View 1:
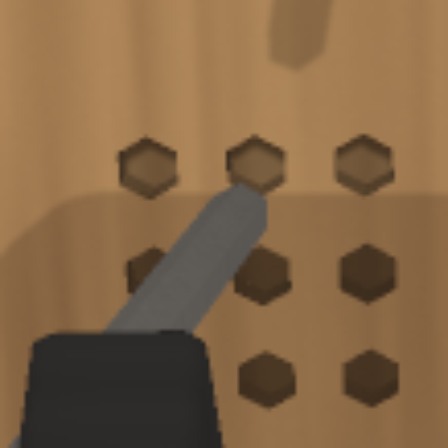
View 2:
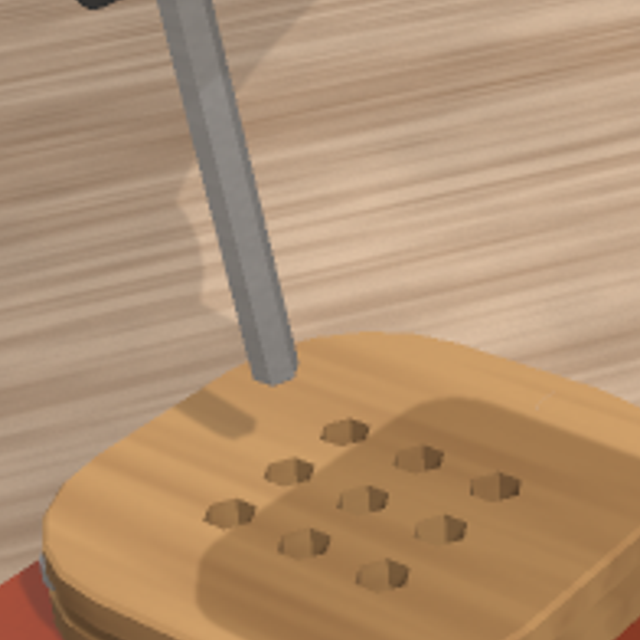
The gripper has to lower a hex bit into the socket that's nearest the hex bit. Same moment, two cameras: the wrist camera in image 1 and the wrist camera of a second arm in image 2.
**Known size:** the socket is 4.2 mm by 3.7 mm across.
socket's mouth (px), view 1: (256, 167)
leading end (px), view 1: (241, 210)
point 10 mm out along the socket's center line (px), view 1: (243, 217)
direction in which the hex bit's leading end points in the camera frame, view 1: [0.12, -0.35, 0.93]
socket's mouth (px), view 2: (289, 472)
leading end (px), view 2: (276, 373)
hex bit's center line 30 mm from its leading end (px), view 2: (189, 21)
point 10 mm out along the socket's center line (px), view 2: (276, 357)
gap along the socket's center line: 8.8 mm
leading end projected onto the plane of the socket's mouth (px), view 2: (287, 473)
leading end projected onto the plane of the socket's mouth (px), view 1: (253, 167)

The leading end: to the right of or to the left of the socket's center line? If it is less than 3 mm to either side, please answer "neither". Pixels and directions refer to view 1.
neither

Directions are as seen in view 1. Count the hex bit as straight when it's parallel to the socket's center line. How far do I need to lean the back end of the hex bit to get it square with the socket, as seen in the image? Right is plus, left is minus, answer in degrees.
9°
